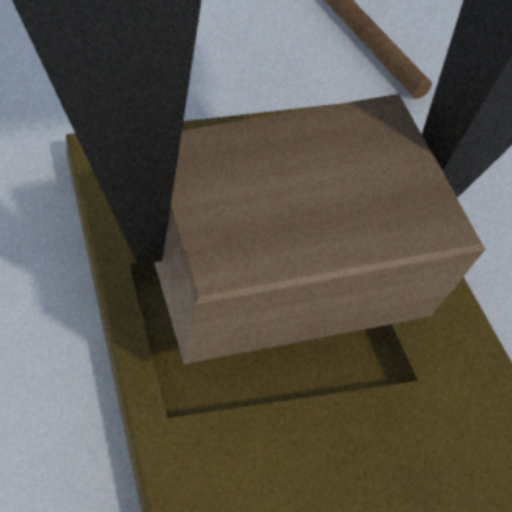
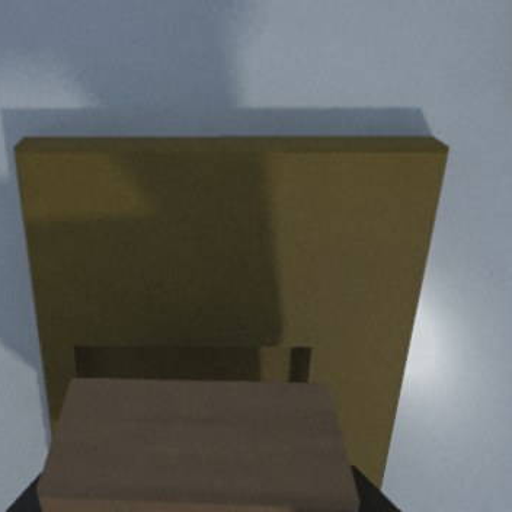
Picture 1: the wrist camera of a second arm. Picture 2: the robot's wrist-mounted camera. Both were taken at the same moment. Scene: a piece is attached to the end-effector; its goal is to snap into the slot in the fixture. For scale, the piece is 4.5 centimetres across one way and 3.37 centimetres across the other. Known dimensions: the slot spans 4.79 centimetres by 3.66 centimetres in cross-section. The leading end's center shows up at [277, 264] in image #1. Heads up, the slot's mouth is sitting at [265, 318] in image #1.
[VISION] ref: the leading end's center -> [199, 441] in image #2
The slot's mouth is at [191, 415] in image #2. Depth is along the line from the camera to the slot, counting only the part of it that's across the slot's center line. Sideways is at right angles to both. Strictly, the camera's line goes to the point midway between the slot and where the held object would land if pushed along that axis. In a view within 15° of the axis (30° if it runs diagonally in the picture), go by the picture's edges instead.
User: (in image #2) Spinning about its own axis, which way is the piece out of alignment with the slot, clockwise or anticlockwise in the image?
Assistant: It's out anticlockwise.

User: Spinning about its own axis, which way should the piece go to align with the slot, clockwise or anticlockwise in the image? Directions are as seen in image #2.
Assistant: It should go clockwise.

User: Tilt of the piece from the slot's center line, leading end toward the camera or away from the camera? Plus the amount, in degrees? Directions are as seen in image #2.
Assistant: toward, 4 deg

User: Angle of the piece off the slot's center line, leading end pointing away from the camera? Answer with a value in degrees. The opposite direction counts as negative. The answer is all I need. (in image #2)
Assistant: -4

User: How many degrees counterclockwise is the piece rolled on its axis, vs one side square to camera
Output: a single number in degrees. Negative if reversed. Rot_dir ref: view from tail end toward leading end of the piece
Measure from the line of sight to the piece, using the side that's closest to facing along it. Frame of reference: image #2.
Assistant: 2

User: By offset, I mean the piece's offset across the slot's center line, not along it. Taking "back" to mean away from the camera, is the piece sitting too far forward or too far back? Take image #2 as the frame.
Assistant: too far forward

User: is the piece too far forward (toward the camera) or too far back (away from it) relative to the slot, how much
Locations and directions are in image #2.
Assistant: too far forward, 4.8 mm

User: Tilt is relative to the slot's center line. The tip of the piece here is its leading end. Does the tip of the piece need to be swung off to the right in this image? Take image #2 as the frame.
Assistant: No.

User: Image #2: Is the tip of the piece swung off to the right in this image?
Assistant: Yes.

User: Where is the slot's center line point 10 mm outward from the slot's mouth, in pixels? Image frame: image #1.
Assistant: [278, 286]

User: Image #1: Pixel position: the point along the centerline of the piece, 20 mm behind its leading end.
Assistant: [305, 190]

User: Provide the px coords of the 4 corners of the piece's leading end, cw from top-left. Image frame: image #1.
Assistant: [144, 218], [358, 179], [423, 315], [186, 361]

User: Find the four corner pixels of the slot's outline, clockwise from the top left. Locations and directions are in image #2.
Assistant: [73, 345], [311, 347], [297, 477], [86, 474]

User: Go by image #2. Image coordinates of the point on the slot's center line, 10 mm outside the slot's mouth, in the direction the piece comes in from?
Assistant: [192, 458]

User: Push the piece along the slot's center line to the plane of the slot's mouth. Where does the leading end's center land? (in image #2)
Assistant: [198, 397]

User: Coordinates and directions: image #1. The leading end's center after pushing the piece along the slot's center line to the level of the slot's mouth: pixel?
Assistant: [265, 298]
